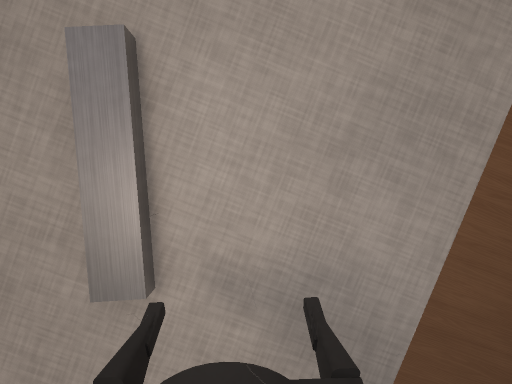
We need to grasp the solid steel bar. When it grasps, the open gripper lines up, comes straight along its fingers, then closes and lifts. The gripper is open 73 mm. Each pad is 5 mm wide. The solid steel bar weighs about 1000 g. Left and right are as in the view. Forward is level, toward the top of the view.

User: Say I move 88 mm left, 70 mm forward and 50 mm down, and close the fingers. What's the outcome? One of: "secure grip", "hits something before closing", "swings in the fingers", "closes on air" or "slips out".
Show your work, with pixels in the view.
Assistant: Open fingertips: (55, 174) and (163, 172)
Their height above the table: 14 mm
Way in: clear.
The fingers overlap it by 6 mm from their tips.
Width at the pads: 38 mm
Once gripped, the pads press on it head-on.
Weight: about 1000 g
Center of mass: (113, 167)
The pads can hold that.
Answer: secure grip
